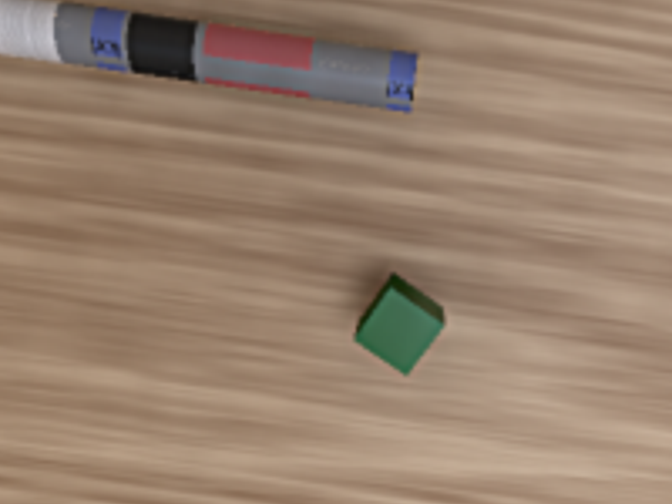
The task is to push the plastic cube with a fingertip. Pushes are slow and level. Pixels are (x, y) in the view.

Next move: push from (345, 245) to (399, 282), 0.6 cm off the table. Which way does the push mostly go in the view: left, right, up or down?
right

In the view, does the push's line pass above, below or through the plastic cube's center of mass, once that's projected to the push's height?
Above it

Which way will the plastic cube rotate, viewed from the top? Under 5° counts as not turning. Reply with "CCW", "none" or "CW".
CW
